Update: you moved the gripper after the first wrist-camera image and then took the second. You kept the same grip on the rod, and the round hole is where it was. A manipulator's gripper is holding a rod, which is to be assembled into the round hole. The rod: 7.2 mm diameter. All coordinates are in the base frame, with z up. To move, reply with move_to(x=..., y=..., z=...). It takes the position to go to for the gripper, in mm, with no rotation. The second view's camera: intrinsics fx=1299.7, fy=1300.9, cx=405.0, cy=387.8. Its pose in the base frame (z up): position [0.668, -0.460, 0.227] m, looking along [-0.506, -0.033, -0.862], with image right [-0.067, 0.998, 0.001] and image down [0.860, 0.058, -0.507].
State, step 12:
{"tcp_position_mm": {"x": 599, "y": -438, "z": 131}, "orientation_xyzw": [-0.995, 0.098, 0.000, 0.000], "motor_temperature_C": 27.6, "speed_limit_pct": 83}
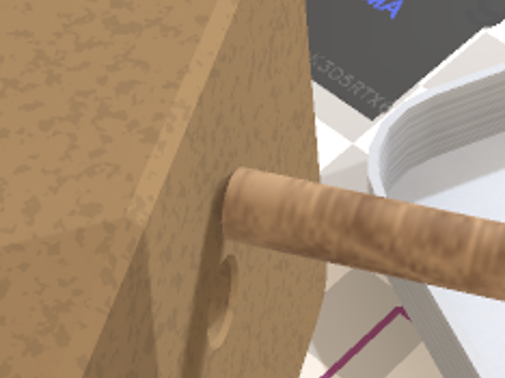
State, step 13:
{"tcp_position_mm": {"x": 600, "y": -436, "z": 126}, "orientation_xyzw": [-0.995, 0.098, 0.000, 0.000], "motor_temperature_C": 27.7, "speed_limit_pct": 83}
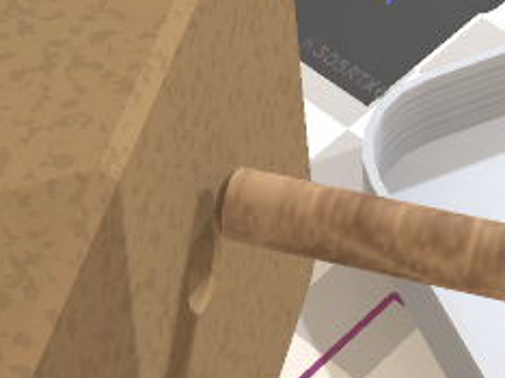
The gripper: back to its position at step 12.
move_to(x=599, y=-438, z=131)

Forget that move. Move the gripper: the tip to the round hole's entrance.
move_to(x=603, y=-438, z=119)
